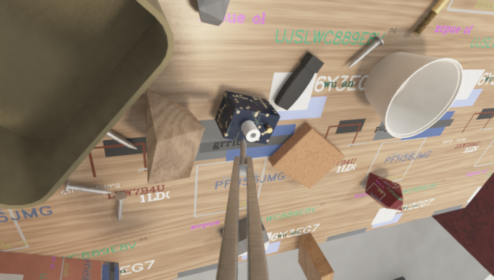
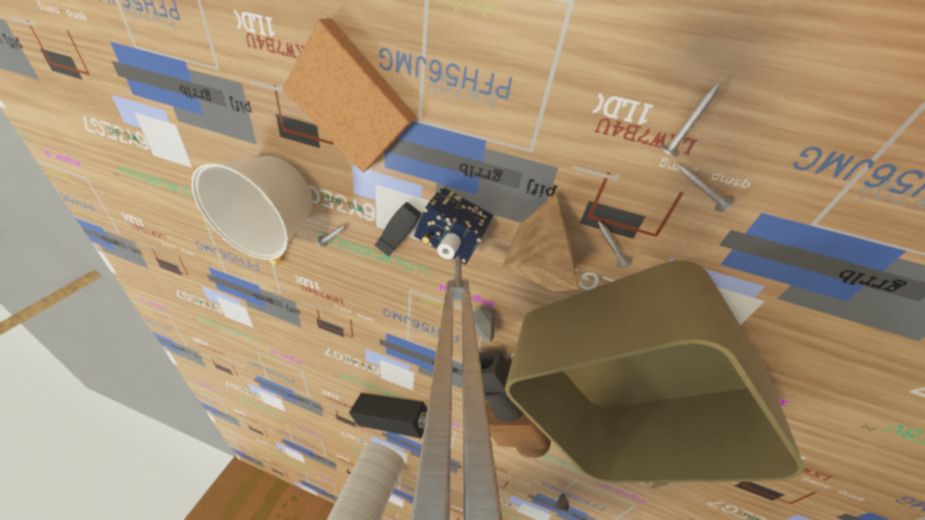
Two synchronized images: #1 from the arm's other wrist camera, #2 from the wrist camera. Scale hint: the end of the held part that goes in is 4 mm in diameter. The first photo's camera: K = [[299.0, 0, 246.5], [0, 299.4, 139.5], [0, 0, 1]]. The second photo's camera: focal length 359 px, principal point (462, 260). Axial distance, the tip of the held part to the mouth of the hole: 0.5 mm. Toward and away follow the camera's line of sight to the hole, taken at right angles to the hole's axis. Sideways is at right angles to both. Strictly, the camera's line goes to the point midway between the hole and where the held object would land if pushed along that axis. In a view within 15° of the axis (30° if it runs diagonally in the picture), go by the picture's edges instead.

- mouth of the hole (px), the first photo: (253, 135)
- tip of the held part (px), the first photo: (243, 137)
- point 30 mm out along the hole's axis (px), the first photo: (270, 164)
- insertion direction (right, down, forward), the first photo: [-0.33, -0.58, 0.74]
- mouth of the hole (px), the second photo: (445, 251)
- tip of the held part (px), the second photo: (457, 255)
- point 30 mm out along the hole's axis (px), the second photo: (424, 286)
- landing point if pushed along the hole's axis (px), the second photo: (458, 254)
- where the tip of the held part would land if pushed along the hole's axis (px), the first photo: (242, 137)
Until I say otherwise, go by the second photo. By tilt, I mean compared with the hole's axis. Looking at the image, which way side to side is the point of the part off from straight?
Left
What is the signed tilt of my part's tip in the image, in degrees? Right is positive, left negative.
-17°
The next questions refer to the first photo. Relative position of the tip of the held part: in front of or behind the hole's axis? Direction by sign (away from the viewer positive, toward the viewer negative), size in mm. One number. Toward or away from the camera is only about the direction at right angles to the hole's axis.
-3.4
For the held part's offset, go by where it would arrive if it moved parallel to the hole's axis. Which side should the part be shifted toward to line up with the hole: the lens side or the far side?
the far side
